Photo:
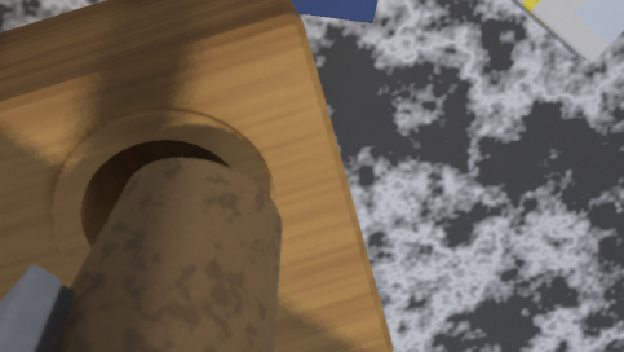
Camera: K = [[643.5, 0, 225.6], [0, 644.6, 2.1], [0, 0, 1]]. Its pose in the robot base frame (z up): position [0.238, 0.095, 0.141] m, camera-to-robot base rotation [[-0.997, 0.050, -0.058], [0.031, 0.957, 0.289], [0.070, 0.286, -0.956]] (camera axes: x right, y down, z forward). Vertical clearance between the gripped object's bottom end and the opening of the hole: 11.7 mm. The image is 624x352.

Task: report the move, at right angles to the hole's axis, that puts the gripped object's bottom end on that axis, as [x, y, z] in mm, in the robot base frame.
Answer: [6.1, 7.3, 0.0]
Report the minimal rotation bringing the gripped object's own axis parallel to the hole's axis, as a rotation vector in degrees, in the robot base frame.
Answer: [16, -16, 0]
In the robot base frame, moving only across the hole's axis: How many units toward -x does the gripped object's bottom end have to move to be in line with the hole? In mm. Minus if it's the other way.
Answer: -6.1
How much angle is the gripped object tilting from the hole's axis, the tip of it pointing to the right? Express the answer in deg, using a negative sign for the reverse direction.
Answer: 15
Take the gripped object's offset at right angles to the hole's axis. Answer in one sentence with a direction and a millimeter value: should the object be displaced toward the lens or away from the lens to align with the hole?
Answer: It should be displaced 7.6 mm away from the lens.
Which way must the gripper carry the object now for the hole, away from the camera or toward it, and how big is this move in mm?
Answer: Away from the camera, 7.6 mm.
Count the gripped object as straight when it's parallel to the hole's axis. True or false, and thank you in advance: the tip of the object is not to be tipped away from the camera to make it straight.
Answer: False
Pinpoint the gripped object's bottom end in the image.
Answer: [201, 216]
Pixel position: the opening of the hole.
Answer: [164, 214]
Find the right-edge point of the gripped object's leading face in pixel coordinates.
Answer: [281, 232]
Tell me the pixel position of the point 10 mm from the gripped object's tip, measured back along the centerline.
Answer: [183, 275]
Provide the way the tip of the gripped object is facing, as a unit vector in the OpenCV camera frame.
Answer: [0.21, -0.54, 0.82]
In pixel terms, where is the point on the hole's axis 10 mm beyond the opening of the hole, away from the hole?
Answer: [163, 253]
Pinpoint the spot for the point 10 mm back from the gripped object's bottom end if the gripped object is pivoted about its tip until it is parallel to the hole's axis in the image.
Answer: [203, 261]
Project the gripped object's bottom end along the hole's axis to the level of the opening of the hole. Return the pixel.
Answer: [199, 173]
